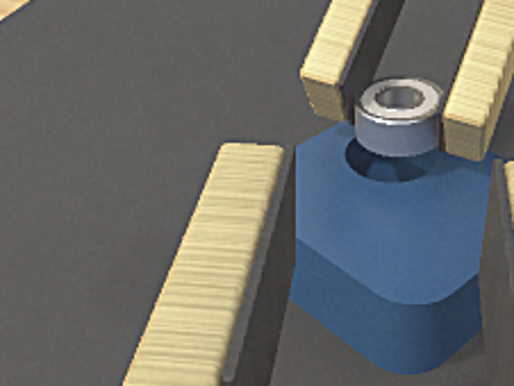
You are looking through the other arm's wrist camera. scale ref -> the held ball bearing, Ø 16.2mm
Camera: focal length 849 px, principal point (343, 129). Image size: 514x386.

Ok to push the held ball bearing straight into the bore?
No. Tilt the held ball bearing's rear end 3.8 degrees right, pivoting on its lower end. Shift the held ball bearing 2 mm left. Then push it straight in.
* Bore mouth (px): (390, 154)
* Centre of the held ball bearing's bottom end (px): (400, 131)
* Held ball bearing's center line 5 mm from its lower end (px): (399, 107)
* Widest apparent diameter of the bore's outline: 91 px
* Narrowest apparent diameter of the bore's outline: 54 px
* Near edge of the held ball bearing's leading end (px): (398, 156)
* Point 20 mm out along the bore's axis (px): (395, 61)
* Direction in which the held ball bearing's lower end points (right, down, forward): [0.05, 0.84, 0.55]
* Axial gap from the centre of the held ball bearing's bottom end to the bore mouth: 6 mm
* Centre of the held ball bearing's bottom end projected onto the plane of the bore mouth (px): (398, 156)
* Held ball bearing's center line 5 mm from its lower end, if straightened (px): (401, 107)
